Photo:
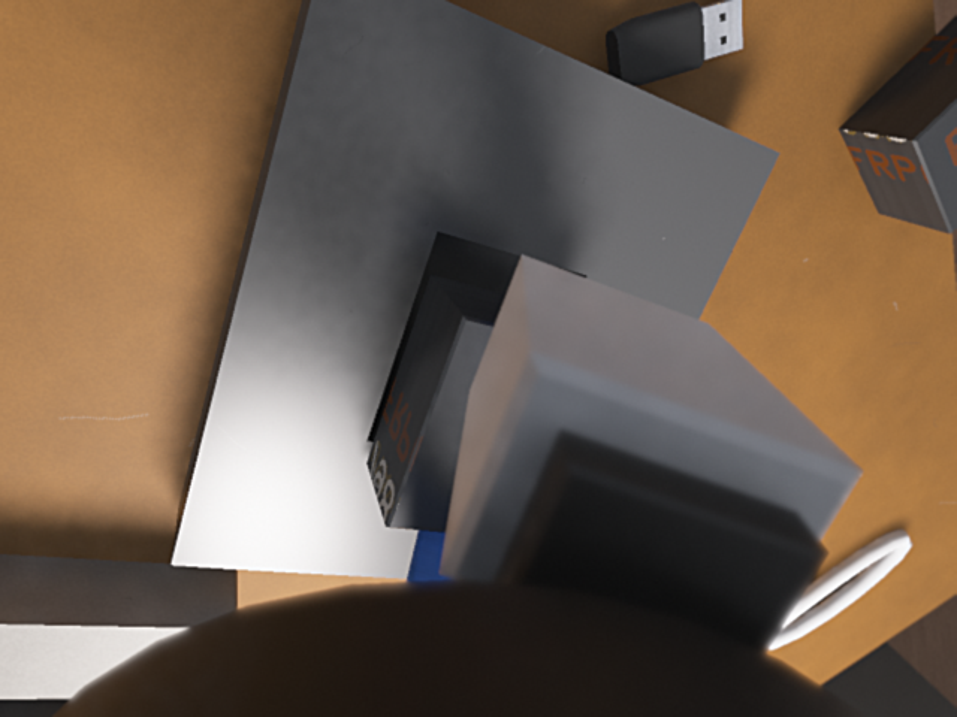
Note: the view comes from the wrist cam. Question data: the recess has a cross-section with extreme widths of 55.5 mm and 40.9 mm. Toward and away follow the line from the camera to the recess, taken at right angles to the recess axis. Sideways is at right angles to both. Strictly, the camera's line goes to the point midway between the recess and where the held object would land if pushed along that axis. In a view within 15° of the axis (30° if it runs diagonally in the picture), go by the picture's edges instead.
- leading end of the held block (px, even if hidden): (464, 385)
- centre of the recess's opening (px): (476, 358)
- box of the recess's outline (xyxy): [366, 231, 587, 462]
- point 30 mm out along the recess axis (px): (520, 417)
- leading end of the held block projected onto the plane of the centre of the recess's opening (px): (463, 383)

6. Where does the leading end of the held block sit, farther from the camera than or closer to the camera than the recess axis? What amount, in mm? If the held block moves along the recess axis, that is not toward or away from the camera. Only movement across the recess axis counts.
farther, 3.9 mm

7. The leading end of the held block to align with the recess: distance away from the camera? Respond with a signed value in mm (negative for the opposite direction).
-3.9

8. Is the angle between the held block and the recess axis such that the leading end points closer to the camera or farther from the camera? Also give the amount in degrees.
closer, 0.1°
